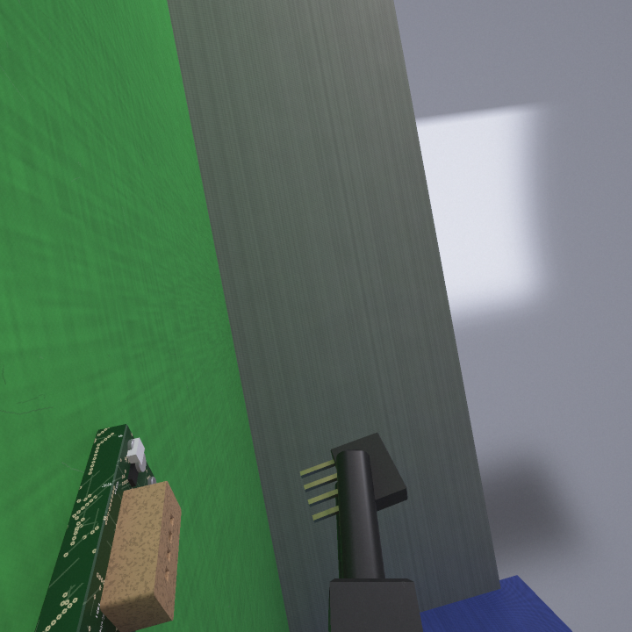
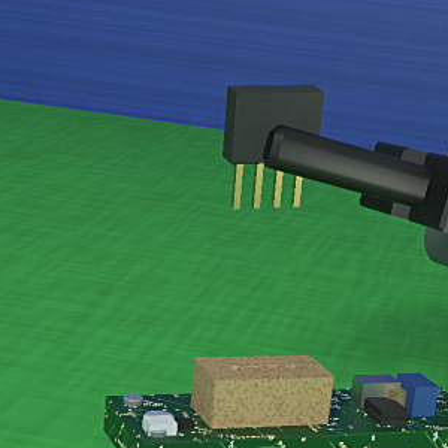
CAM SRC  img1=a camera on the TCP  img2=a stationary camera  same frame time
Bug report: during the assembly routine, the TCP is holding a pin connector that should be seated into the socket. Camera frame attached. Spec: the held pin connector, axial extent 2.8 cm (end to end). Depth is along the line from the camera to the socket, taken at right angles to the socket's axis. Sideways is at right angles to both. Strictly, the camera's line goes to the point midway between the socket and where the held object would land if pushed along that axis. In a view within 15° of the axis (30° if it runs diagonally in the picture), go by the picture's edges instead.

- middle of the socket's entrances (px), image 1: (169, 545)
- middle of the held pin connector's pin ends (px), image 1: (306, 496)
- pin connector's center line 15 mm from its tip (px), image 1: (352, 478)
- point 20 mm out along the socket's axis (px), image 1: (240, 527)
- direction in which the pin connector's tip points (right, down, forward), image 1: [-0.95, 0.30, -0.12]
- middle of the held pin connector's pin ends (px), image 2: (265, 206)
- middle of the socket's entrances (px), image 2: (264, 367)
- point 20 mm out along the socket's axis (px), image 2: (273, 290)
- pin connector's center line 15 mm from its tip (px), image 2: (271, 145)
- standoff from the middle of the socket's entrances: 40.5 mm
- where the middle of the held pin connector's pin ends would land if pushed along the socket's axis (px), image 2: (247, 367)
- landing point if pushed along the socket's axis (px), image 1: (171, 529)
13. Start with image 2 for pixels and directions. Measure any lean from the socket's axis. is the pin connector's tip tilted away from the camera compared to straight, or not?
yes
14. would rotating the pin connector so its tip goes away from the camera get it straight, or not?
no
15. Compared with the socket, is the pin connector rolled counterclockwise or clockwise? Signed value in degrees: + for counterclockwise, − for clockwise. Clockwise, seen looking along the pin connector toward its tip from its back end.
0
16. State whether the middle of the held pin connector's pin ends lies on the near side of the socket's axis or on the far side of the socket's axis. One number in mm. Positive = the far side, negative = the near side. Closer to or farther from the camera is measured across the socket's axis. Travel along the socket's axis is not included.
-1.8
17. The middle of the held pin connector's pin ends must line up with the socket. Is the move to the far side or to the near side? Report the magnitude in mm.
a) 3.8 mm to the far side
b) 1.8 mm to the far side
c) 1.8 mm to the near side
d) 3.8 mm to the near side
b
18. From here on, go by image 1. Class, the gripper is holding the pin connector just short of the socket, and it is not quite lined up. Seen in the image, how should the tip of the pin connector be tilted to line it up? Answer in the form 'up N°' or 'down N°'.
up 6°
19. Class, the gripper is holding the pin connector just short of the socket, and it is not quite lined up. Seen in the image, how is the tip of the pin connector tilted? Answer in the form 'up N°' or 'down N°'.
down 6°
